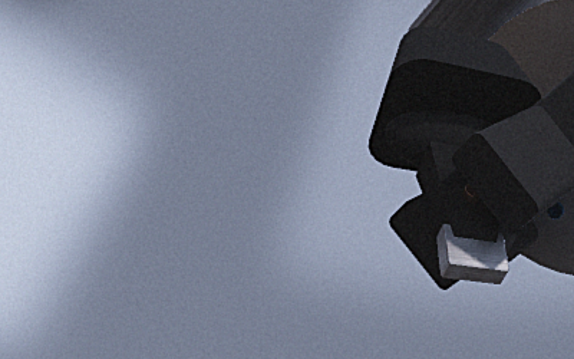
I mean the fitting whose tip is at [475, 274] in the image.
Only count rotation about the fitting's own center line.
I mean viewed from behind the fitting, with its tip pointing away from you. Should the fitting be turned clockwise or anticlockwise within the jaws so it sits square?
anticlockwise

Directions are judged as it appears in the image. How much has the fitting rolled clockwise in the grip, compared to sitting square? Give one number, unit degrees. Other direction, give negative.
-20
